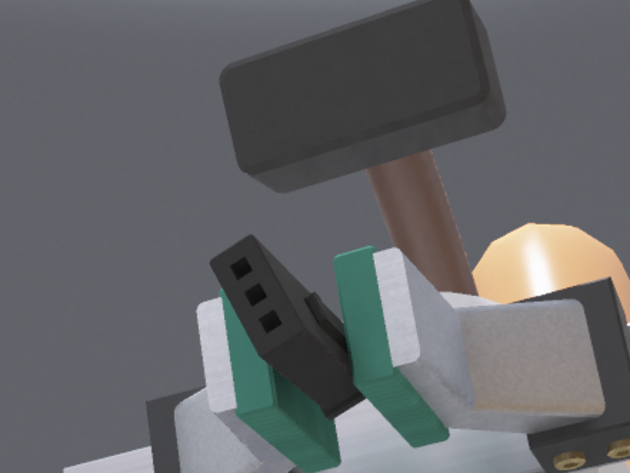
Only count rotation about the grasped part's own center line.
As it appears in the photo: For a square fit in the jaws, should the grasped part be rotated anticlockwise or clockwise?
clockwise
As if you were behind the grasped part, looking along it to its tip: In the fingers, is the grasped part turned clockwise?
yes
